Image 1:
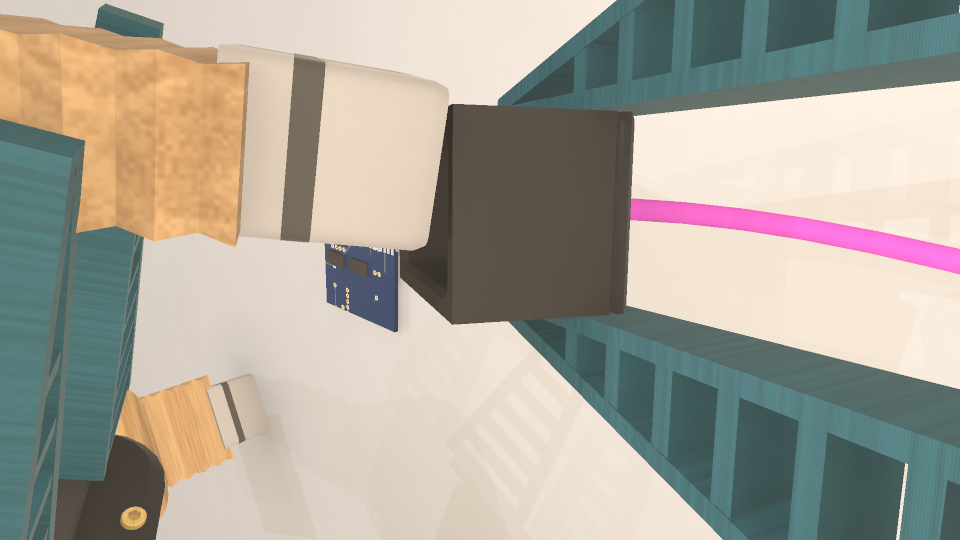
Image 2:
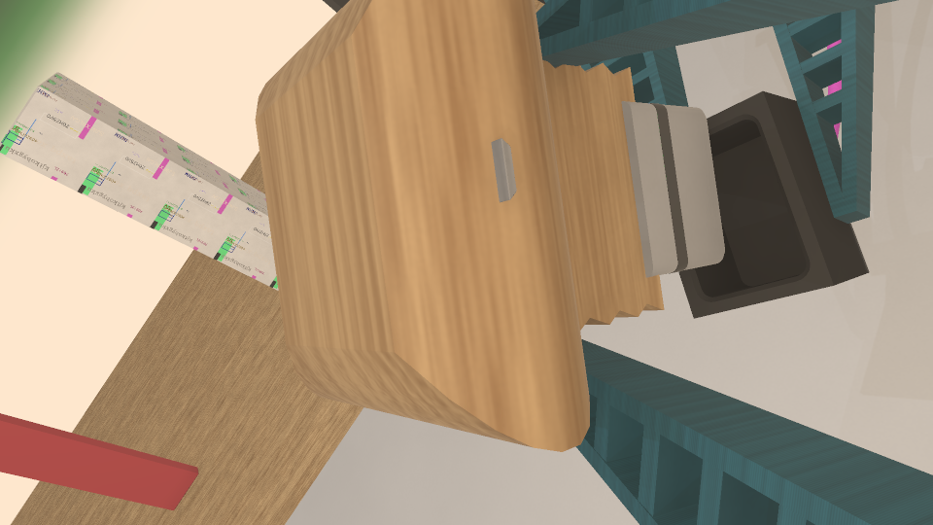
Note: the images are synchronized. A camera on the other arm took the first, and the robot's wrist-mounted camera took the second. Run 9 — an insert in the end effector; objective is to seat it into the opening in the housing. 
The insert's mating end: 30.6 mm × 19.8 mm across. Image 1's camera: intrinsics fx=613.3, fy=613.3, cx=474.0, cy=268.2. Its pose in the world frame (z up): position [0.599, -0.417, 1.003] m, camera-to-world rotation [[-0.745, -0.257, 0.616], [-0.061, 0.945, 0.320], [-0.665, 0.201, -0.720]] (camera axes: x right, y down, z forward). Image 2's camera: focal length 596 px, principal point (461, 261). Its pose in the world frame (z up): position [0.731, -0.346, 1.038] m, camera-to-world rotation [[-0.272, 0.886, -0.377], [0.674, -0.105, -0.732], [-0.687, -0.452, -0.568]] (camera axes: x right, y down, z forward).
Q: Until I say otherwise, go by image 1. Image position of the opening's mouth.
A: (420, 209)
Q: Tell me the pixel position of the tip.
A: (415, 152)
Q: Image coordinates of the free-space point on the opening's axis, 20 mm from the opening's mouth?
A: (281, 210)
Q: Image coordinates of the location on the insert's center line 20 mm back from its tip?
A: (261, 132)
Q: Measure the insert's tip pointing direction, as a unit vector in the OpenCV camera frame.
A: [0.95, 0.07, 0.31]
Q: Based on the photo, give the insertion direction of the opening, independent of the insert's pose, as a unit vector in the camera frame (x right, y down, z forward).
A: [0.96, -0.03, 0.29]
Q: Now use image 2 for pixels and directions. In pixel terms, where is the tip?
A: (673, 192)
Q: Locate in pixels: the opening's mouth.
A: (726, 211)
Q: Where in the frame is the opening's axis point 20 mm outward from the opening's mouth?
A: (677, 214)
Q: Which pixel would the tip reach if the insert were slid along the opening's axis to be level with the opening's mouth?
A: (678, 192)
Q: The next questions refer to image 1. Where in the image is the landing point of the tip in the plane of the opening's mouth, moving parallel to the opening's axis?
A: (431, 152)
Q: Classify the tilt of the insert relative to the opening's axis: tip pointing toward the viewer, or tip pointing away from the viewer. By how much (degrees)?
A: 0°
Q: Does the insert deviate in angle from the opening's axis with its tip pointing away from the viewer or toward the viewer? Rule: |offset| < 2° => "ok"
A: ok
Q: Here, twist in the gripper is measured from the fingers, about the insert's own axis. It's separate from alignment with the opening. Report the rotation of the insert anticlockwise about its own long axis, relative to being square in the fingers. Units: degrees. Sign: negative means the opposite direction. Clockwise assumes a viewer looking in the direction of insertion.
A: 13
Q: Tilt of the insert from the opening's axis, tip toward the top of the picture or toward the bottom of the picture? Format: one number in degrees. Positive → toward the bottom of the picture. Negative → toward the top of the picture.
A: 6
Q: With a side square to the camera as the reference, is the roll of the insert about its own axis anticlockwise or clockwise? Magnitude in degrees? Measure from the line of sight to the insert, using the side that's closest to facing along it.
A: 8° clockwise
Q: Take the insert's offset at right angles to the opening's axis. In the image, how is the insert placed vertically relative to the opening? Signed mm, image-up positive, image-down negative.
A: +8.0 mm
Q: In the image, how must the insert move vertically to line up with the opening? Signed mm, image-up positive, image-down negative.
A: -8.0 mm
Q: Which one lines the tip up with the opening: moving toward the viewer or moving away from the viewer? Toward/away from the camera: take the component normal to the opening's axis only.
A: Away
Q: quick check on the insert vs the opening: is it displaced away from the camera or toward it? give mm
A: toward the camera, 7.2 mm
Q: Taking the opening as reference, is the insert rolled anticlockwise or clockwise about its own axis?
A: Clockwise
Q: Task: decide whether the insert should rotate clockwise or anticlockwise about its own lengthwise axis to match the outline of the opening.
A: Anticlockwise
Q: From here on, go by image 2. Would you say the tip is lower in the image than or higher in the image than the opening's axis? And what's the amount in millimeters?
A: 4.1 mm higher
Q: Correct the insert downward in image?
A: Yes
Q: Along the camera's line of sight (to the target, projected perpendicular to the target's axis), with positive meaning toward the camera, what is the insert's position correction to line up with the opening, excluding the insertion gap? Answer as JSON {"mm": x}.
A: {"mm": 10.0}
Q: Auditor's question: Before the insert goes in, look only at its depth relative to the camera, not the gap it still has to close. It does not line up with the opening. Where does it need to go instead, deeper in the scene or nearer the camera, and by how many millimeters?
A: Nearer the camera, 10.0 mm
